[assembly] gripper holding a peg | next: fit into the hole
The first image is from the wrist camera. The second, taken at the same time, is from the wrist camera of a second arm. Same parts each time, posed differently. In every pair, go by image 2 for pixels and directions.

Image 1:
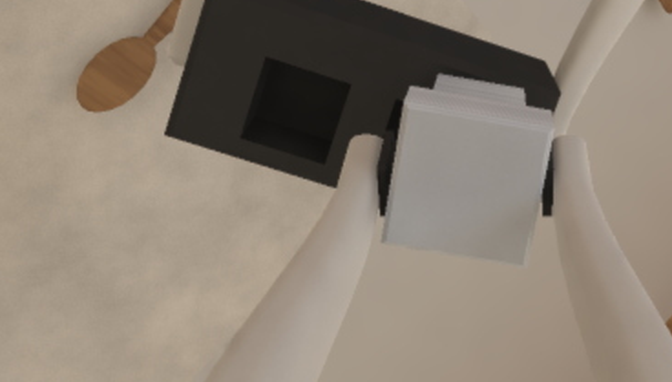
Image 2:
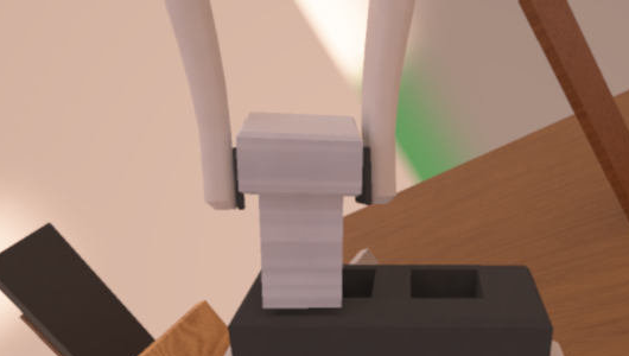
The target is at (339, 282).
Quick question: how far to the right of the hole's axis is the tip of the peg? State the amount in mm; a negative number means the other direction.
-9.8
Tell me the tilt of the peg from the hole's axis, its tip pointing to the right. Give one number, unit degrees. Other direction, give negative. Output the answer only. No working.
-4
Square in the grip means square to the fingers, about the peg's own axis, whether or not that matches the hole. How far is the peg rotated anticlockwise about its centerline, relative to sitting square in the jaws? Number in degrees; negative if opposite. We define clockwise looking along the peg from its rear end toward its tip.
-10
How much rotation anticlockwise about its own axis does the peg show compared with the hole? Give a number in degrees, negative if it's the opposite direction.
+9
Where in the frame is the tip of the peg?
(302, 291)

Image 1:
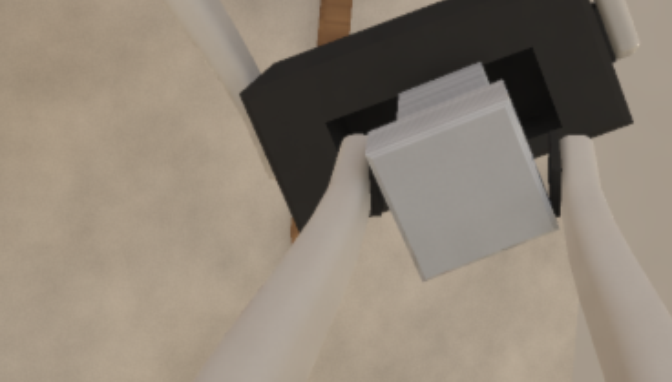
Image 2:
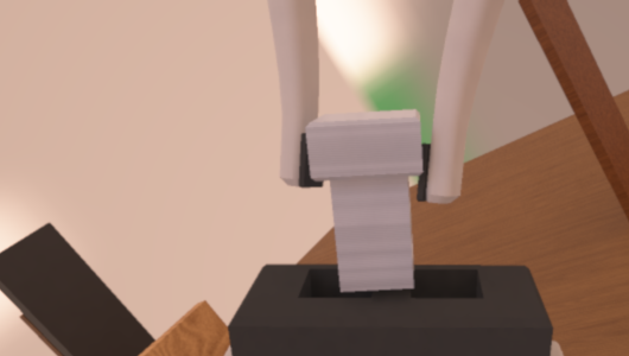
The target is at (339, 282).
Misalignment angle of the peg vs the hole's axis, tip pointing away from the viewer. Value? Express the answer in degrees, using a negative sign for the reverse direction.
-5
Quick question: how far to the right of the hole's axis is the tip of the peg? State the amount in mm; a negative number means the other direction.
+11.2
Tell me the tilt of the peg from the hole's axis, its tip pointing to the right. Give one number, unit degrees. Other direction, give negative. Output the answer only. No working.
+3
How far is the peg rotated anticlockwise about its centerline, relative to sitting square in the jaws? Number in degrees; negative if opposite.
+21
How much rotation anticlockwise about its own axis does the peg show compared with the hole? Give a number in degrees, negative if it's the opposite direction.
+1
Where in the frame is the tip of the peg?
(379, 277)

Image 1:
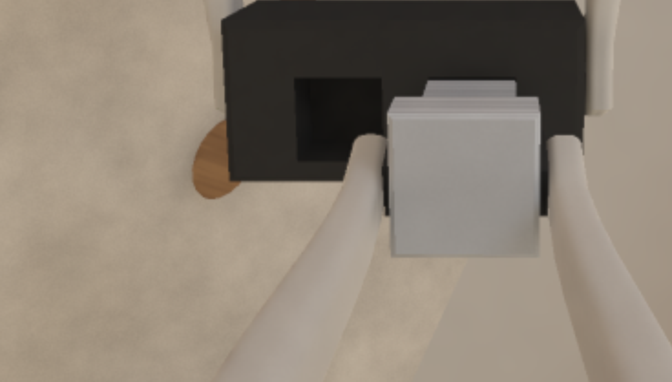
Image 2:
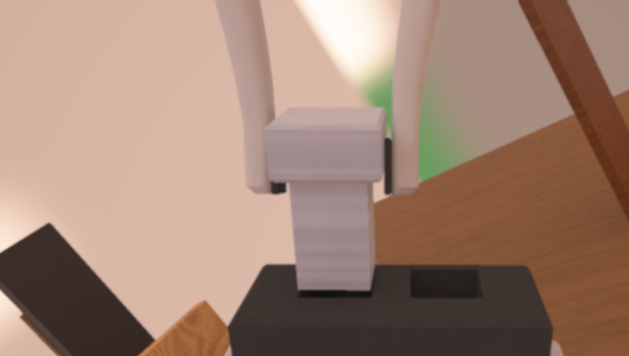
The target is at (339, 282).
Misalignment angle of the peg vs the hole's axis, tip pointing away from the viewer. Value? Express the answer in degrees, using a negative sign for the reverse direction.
0
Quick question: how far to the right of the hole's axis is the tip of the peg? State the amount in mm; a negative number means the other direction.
0.0
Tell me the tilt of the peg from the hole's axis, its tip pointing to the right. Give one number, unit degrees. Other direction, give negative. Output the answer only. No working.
0
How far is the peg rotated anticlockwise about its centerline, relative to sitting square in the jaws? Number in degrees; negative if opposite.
0
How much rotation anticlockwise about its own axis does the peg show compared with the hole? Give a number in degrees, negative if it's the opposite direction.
0
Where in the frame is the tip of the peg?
(338, 275)

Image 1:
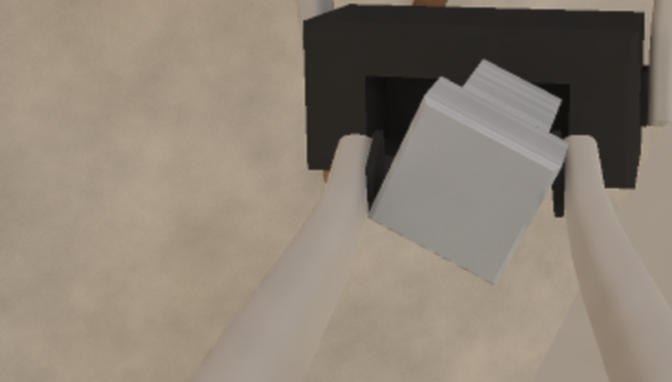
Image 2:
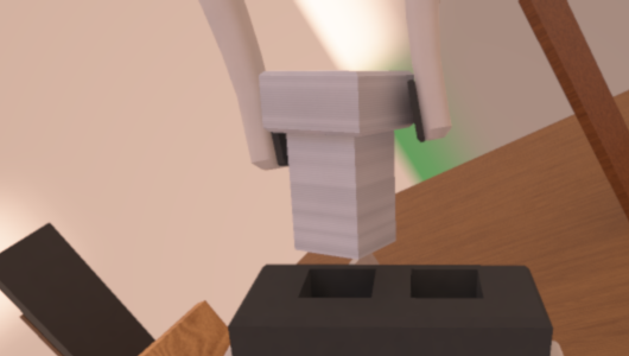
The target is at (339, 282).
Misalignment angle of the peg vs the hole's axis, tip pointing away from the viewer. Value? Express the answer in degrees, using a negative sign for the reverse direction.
-5
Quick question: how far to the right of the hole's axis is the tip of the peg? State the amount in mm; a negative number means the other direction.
+2.5
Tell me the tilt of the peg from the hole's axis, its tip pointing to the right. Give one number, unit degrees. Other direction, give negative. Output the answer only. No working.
0
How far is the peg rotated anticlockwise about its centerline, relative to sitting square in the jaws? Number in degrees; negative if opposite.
-26
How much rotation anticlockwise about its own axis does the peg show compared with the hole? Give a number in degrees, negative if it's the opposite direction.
-26
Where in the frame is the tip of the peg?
(346, 245)

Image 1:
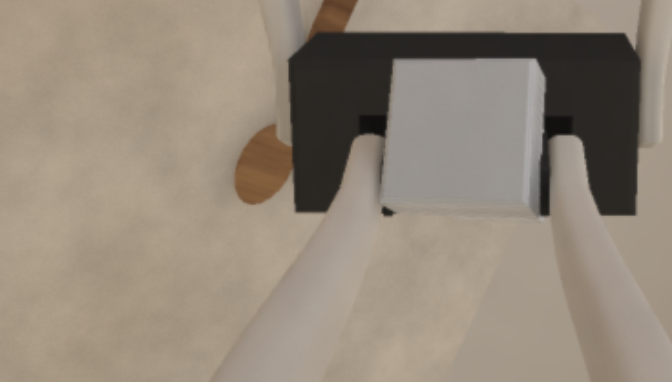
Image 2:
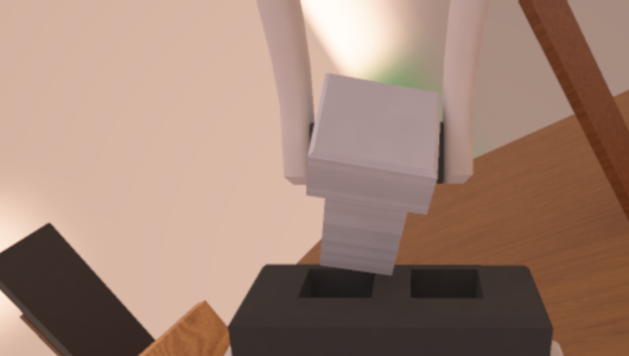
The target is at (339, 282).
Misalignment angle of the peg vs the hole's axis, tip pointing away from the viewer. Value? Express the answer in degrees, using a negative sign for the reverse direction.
+32
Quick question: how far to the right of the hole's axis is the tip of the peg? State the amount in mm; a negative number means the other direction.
+6.2
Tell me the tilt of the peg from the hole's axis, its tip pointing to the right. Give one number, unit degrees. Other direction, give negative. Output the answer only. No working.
-6
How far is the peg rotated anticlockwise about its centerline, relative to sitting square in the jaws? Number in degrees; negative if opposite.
-3
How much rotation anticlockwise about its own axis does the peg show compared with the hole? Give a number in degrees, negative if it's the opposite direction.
0
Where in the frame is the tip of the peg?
(359, 241)

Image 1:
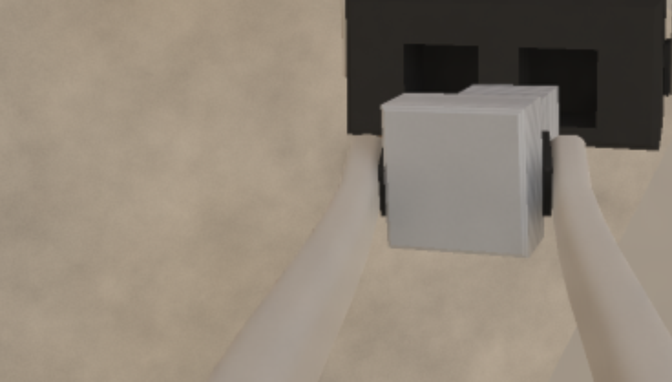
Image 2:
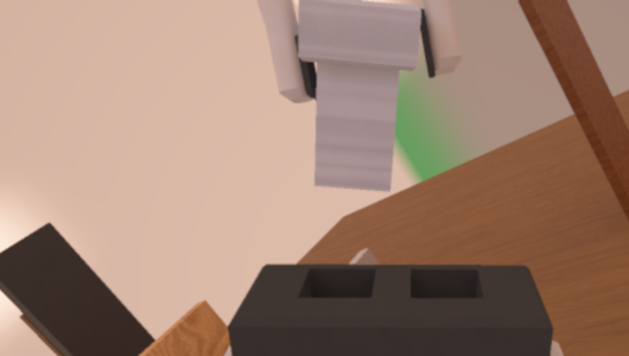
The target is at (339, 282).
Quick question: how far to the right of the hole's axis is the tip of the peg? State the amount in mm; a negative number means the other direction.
+5.6
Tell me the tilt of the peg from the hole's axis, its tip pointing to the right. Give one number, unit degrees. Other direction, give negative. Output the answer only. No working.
-5
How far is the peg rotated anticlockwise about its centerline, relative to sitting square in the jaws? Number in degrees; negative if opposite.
+2
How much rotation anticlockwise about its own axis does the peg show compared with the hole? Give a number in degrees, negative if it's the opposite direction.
+2
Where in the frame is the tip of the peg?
(354, 179)
